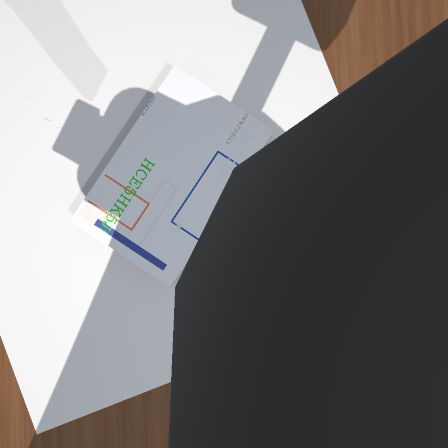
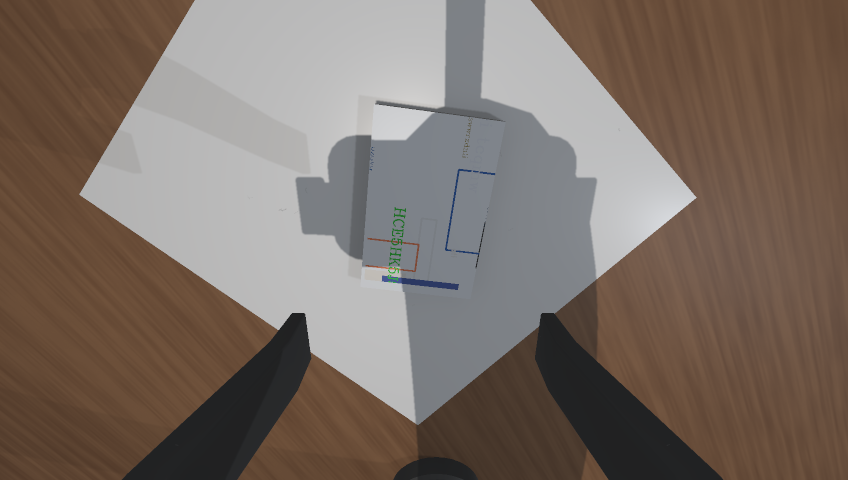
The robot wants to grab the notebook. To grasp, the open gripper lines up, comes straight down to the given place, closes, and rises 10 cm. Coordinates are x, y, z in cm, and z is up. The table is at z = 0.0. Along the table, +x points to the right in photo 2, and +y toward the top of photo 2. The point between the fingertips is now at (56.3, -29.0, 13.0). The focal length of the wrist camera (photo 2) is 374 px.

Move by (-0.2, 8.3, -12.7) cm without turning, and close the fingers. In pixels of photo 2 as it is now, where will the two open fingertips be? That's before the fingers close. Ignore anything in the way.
(346, 114) and (494, 114)

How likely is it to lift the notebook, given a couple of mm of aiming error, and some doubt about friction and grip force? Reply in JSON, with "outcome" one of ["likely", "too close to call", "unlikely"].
{"outcome": "unlikely"}
